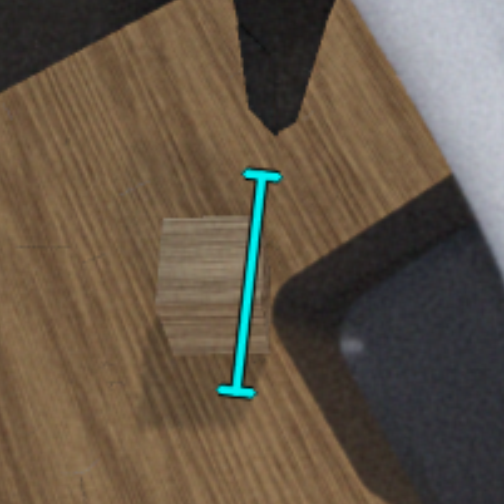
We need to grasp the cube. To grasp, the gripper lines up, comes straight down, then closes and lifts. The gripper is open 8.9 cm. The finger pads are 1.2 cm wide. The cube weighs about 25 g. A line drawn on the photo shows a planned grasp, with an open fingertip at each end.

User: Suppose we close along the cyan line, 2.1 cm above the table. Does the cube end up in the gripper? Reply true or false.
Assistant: true
